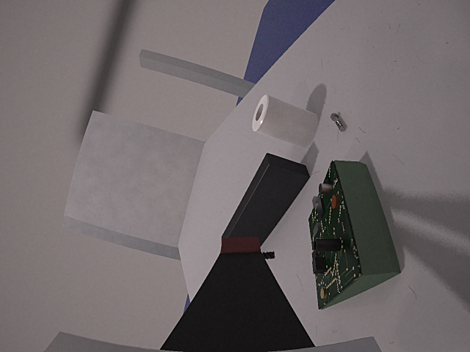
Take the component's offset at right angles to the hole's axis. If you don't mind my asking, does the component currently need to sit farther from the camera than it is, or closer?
farther

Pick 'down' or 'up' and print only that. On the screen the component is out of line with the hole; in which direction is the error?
down

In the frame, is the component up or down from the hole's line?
It's down from the line in the frame.

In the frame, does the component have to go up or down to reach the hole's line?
It has to go up in the frame.
